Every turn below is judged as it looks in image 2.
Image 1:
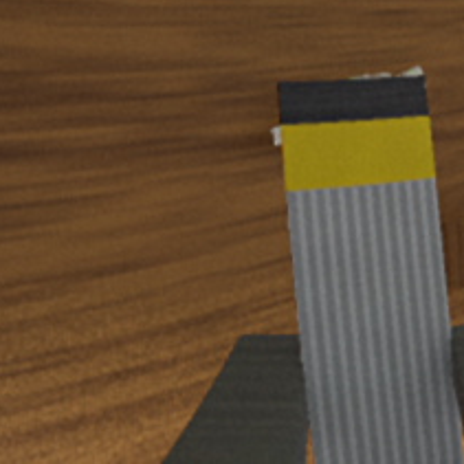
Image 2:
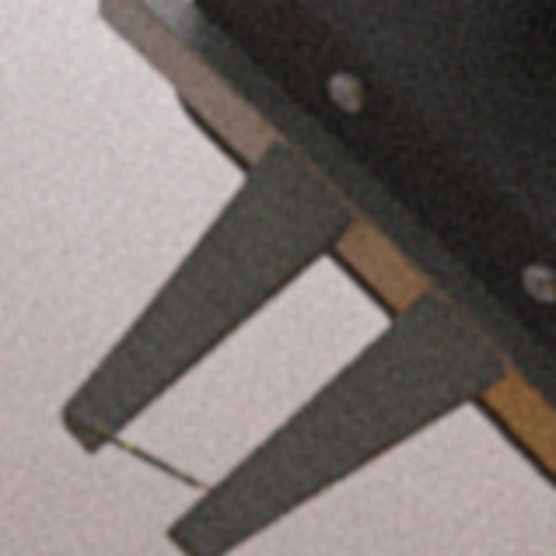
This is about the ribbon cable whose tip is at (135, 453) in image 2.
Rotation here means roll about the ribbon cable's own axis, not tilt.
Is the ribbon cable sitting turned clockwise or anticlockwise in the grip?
anticlockwise
